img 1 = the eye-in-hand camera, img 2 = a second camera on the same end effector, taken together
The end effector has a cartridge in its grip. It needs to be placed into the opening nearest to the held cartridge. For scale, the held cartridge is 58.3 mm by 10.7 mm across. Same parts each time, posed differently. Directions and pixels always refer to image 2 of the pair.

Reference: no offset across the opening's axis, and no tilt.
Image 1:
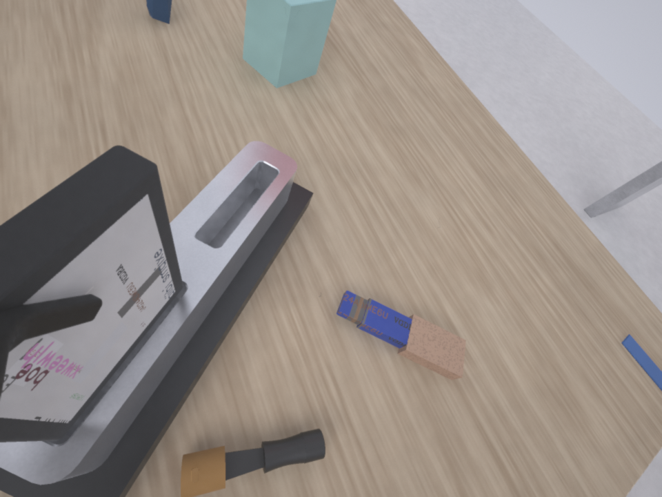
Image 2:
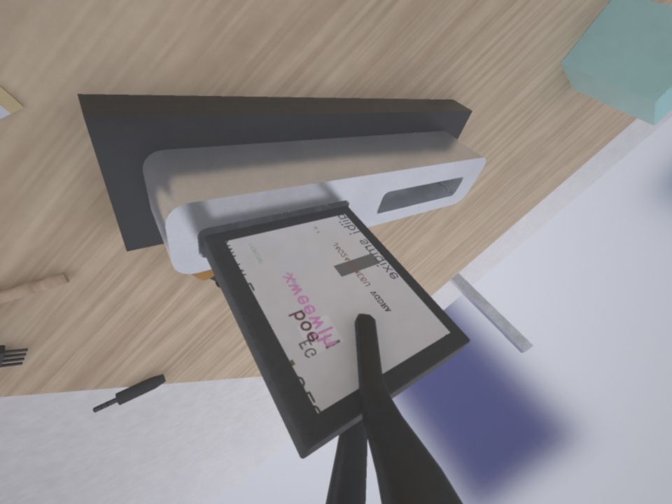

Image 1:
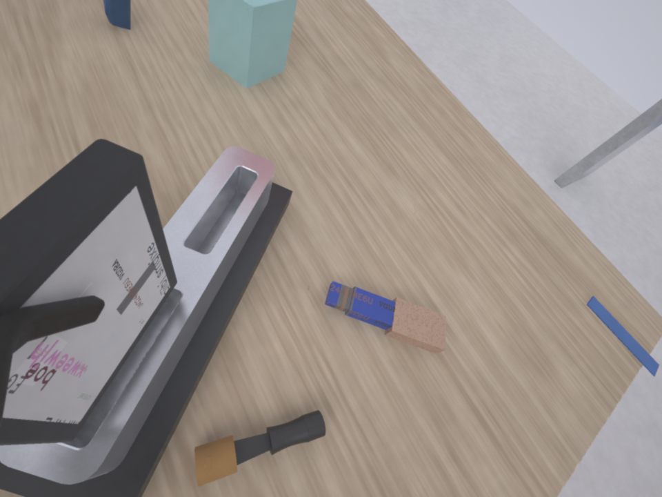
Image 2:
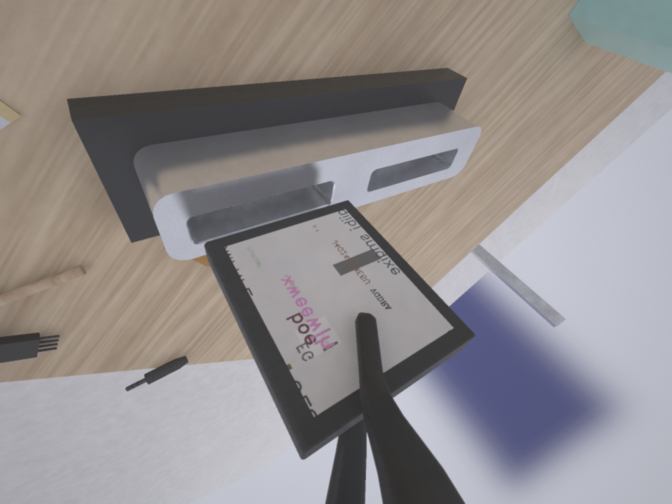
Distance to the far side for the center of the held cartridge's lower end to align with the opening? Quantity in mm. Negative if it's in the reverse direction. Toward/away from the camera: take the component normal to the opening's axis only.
0
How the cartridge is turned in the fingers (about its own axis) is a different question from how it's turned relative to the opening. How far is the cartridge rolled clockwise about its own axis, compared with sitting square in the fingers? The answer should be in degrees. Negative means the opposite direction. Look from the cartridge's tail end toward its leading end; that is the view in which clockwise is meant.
-6
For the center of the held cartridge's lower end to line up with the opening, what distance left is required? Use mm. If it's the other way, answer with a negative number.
1
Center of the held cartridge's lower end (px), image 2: [284, 228]
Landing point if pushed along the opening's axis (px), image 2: [271, 210]
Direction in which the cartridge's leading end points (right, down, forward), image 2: [-0.53, -0.67, 0.52]

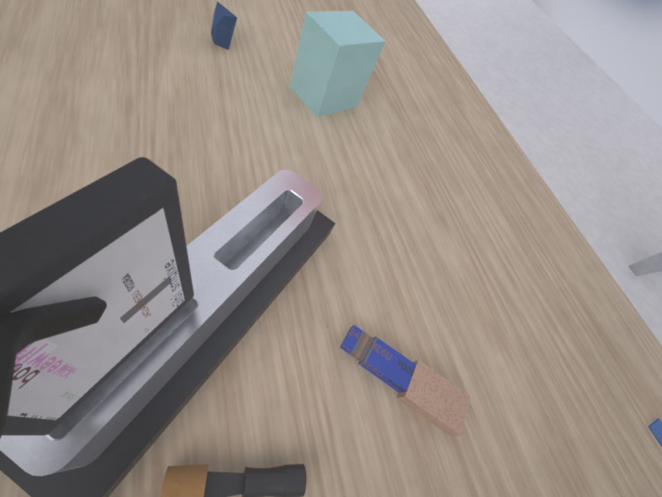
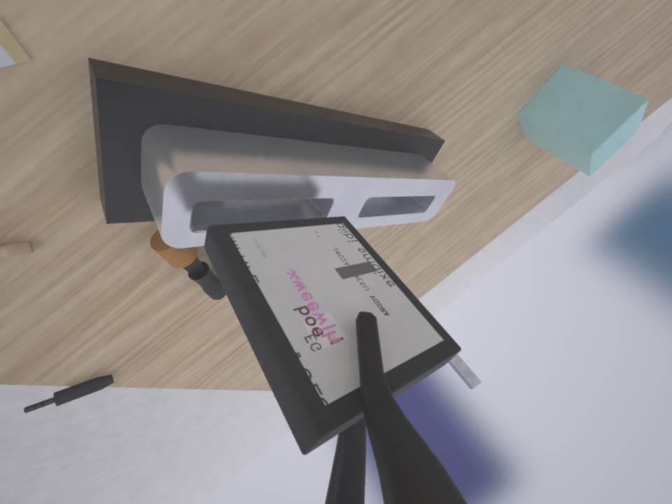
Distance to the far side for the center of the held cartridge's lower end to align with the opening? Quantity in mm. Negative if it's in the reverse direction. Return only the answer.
0
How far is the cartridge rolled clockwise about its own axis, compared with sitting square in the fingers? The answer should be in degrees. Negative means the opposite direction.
10
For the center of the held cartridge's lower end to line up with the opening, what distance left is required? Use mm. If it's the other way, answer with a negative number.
0
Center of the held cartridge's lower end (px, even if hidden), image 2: [283, 230]
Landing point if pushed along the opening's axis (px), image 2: [272, 214]
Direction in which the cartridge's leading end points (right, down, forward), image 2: [-0.53, -0.68, 0.51]
